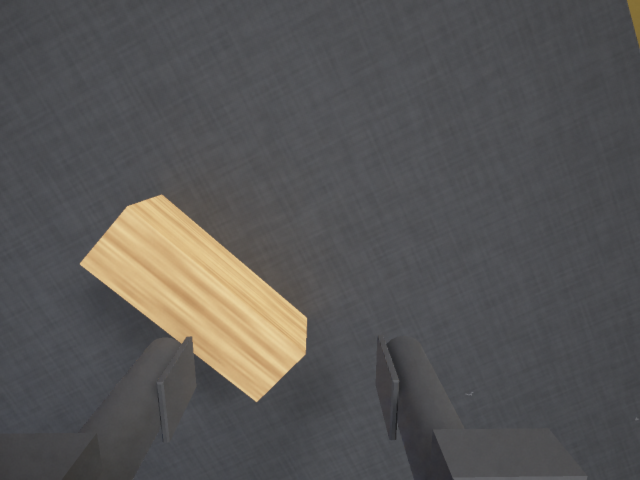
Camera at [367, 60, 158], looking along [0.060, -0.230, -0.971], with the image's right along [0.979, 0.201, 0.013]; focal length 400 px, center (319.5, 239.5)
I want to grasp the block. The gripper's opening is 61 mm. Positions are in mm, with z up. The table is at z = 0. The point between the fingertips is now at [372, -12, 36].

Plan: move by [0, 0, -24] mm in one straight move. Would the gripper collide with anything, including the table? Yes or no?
Yes
